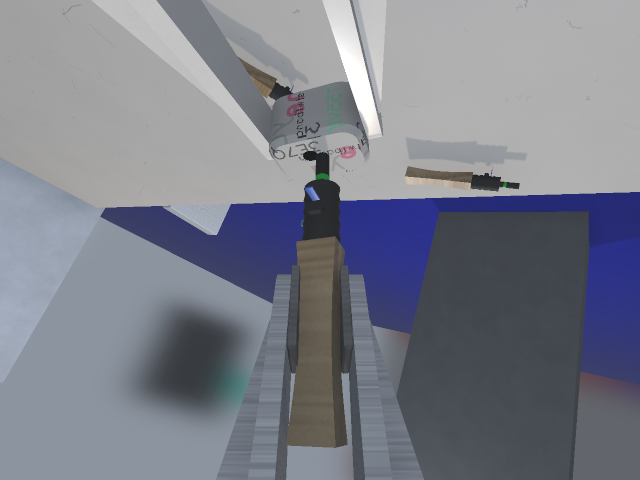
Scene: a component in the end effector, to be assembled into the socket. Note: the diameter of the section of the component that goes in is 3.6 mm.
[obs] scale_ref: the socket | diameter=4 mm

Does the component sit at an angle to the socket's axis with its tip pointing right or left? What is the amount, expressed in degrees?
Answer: 0.6° right

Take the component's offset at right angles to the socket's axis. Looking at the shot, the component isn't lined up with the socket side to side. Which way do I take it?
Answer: Left

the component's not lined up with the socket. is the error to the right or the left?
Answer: to the right

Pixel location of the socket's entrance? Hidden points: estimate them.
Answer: (310, 155)

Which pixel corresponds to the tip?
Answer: (322, 156)

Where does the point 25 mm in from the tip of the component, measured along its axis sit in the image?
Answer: (321, 240)

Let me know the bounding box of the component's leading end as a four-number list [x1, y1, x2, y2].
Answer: [316, 152, 329, 160]

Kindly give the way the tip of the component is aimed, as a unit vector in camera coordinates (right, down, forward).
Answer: [0.02, -0.90, 0.44]

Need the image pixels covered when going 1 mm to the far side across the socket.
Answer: 2.4

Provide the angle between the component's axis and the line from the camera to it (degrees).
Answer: 50.9

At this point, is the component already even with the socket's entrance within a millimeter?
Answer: Yes

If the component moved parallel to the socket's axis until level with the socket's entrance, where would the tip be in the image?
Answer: (322, 155)

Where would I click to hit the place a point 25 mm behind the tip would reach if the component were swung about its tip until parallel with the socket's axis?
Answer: (322, 240)
